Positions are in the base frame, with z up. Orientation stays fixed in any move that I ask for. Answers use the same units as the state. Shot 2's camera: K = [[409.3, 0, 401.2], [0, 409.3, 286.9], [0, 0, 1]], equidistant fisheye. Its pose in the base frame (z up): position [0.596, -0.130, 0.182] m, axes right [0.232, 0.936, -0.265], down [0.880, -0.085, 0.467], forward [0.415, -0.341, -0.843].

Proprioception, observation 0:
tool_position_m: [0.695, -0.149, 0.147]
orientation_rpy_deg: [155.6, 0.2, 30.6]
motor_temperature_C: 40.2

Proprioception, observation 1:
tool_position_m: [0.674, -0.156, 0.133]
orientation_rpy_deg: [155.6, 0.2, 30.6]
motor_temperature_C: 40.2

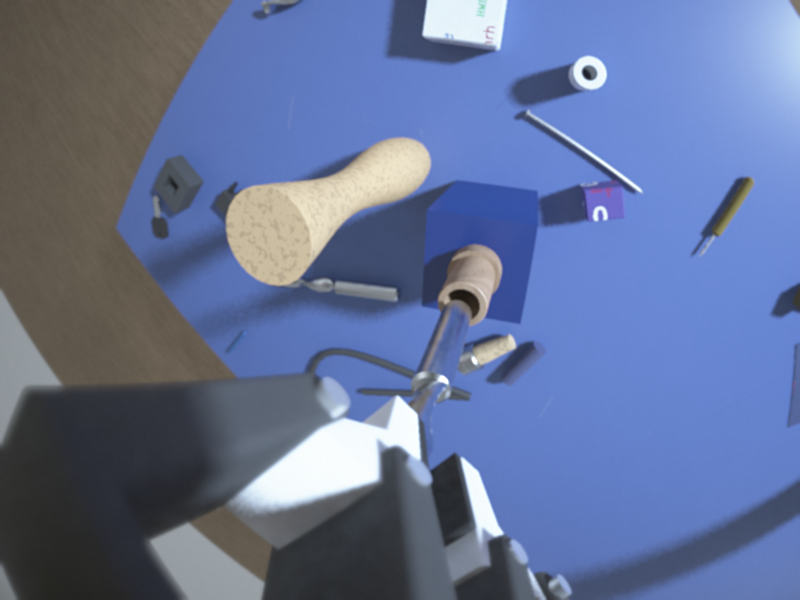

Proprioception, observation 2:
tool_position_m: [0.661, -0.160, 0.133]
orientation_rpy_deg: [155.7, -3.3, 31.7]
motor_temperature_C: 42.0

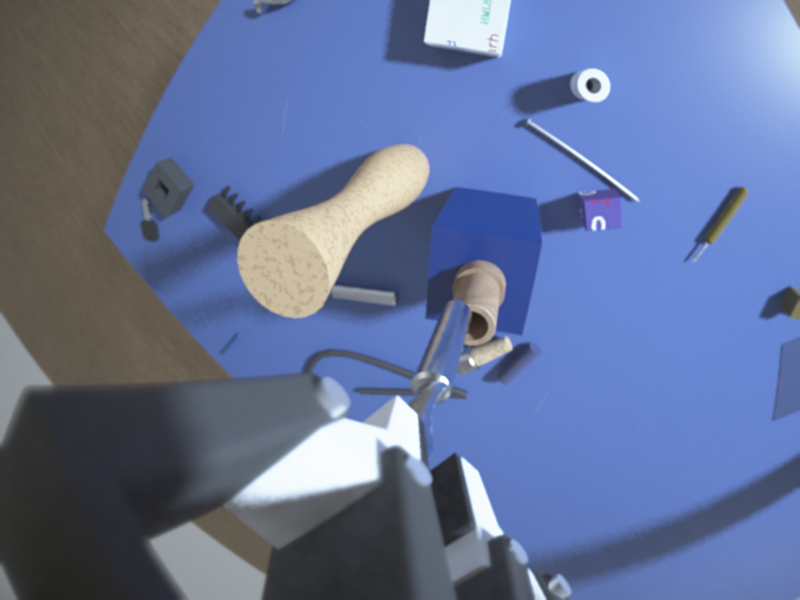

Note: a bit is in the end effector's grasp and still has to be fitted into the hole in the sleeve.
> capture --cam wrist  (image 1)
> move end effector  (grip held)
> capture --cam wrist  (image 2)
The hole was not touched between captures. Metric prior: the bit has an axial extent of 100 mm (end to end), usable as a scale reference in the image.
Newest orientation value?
[155.7, -3.3, 31.7]

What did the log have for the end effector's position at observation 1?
[0.674, -0.156, 0.133]

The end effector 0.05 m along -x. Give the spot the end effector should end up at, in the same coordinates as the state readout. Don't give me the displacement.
[0.611, -0.160, 0.133]
